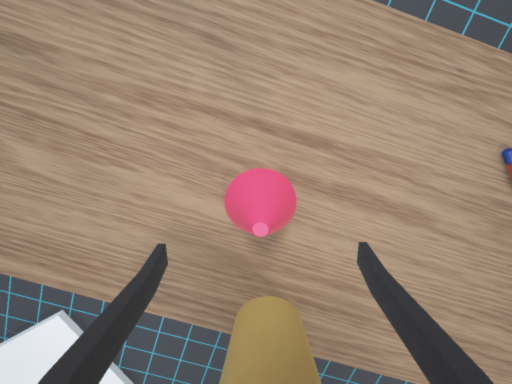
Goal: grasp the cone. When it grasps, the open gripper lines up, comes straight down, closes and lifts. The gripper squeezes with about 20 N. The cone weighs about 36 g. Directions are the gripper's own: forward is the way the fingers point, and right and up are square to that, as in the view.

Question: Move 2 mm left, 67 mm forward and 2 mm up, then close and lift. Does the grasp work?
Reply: No
